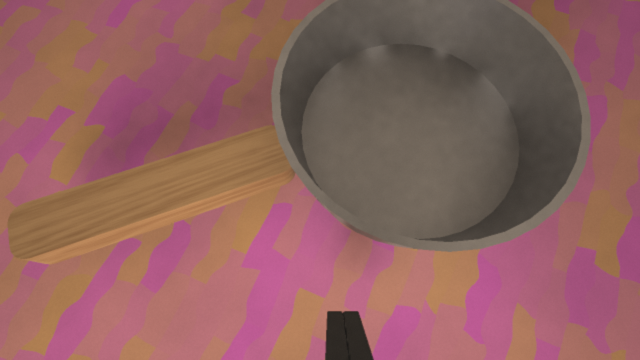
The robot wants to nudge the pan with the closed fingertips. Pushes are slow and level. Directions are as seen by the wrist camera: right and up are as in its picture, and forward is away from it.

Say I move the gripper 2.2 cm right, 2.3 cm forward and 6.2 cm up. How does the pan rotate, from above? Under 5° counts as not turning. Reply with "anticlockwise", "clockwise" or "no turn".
no turn

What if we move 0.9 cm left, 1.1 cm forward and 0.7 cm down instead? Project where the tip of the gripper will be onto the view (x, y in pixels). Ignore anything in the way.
(316, 335)
